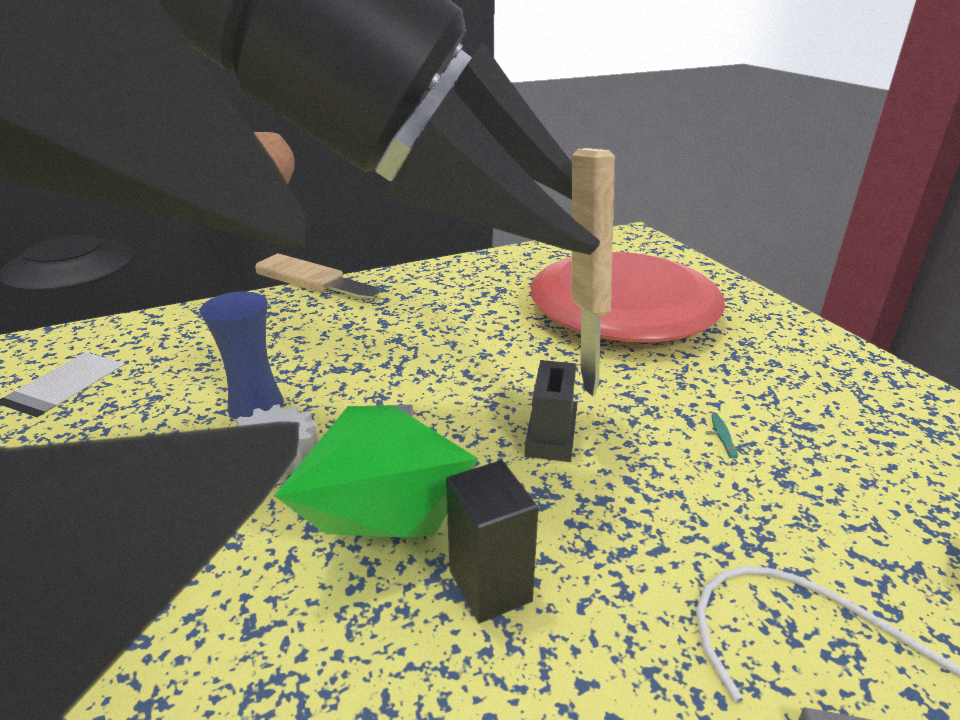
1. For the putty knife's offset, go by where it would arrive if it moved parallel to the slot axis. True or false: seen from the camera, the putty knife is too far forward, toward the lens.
True
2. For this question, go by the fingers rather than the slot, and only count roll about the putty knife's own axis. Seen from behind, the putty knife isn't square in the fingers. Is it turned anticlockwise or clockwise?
anticlockwise
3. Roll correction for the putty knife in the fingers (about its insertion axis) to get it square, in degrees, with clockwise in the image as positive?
27°
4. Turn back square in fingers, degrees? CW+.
+27°
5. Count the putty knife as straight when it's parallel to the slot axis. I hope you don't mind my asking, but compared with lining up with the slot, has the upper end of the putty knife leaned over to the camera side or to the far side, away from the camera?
Far side
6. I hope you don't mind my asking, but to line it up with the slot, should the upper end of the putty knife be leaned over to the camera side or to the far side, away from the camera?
Camera side
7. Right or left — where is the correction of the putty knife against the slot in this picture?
Left
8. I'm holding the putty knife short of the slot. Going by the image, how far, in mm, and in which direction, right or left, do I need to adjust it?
14.5 mm, left
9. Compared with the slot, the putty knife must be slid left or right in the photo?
Left
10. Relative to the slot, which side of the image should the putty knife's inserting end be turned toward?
Left
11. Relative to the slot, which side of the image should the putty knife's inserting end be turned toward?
Left
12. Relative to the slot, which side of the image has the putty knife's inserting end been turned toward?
Right
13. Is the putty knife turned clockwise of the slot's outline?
No.
